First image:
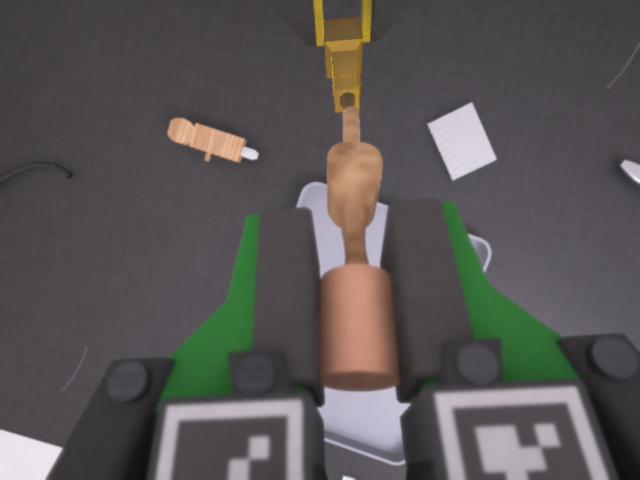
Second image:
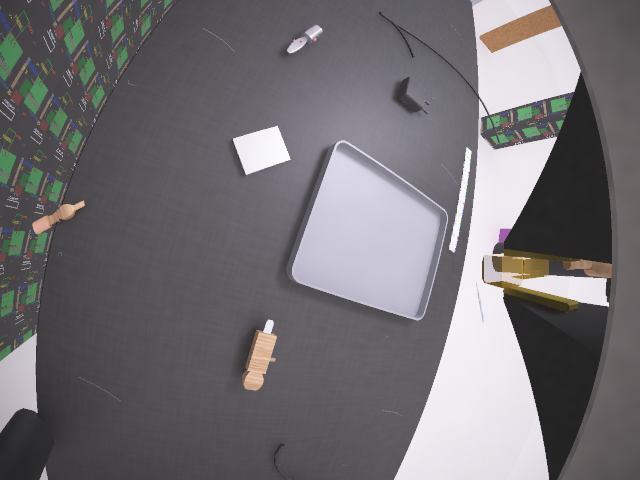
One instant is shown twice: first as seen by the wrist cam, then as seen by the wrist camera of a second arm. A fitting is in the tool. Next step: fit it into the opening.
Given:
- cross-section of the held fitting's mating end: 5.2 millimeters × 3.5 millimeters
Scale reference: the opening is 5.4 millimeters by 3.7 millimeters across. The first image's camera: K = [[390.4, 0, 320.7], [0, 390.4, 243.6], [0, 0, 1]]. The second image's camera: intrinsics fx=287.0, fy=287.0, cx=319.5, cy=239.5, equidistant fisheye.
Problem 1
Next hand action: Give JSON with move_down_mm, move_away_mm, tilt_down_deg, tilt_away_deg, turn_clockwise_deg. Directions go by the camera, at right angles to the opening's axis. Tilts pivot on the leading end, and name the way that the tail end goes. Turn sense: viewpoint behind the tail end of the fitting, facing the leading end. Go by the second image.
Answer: {"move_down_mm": -0.6, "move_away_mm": 4.4, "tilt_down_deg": -4, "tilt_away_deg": 8, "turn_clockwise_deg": -3}

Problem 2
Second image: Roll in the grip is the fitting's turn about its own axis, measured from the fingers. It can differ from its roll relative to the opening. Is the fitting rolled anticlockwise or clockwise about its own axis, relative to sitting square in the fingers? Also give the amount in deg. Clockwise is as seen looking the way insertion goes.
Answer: Clockwise, 3.0 deg

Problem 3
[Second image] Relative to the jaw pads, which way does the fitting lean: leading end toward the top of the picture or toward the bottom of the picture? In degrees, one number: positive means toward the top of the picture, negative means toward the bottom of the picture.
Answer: +3.1
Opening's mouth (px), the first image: (347, 100)
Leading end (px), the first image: (350, 115)
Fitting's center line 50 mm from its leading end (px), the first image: (357, 333)
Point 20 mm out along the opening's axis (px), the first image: (353, 169)
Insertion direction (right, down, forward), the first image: [-0.04, -0.91, 0.42]
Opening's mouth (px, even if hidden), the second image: (542, 265)
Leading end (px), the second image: (566, 264)
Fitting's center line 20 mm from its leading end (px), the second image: (602, 263)
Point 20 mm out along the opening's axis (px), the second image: (577, 261)
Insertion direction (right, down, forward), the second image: [-1.00, 0.04, 0.03]
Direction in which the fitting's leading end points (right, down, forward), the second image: [-0.98, -0.02, 0.18]
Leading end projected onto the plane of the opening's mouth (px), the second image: (550, 266)
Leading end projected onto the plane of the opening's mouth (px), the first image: (348, 86)

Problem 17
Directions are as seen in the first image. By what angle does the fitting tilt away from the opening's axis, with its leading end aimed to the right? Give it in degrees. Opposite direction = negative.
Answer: +2.5

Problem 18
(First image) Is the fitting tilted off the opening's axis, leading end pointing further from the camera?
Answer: Yes

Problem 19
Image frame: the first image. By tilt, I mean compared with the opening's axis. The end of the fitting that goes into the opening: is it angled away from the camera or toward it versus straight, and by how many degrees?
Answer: Away from the camera, 8.7°
